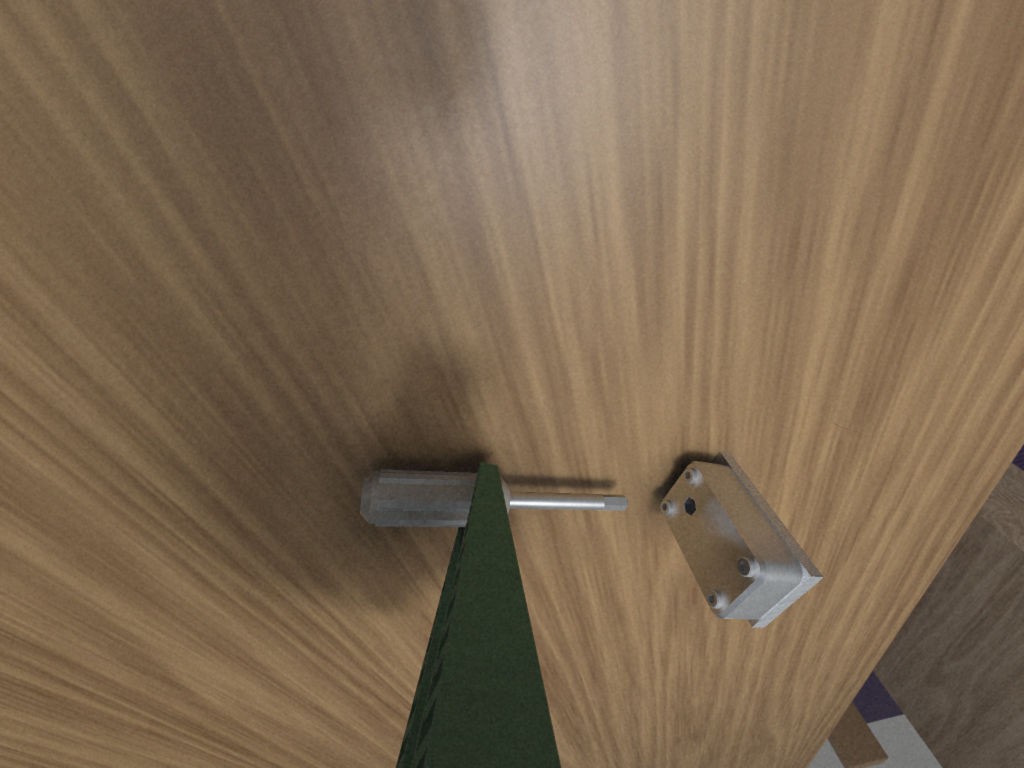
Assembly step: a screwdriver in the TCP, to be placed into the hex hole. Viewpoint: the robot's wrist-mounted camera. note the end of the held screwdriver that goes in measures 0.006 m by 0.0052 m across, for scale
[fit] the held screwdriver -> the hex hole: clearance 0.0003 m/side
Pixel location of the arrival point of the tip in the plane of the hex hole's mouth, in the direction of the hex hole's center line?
(669, 507)
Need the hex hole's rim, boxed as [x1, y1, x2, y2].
[683, 497, 695, 515]
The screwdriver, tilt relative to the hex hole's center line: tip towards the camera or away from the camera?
towards
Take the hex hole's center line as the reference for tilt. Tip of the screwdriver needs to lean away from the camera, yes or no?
Yes
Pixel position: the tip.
(624, 502)
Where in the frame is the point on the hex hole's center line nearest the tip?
(642, 501)
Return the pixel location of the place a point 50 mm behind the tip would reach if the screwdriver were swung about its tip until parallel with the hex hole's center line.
(500, 489)
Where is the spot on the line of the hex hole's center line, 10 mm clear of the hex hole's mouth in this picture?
(666, 503)
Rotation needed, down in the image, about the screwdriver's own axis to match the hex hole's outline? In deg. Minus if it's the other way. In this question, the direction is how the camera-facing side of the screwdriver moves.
0.0
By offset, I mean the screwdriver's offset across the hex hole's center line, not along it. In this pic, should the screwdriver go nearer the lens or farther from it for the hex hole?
Nearer
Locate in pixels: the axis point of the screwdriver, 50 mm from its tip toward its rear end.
(498, 499)
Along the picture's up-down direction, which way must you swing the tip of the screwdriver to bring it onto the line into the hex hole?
Downward
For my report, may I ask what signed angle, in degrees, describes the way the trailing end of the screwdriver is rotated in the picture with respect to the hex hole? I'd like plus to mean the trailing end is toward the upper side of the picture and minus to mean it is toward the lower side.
-4.3°
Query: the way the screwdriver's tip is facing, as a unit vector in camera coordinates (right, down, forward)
[0.96, 0.09, 0.26]
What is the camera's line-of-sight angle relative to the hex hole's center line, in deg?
50.5 degrees
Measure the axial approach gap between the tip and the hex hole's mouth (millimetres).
20.4 mm
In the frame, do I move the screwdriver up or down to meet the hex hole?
up
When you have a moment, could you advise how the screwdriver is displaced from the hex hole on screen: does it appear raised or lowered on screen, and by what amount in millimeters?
Lowered, 1.2 mm
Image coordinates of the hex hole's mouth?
(689, 506)
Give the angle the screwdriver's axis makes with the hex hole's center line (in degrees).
4.8 degrees
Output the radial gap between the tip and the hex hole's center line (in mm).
11.8 mm
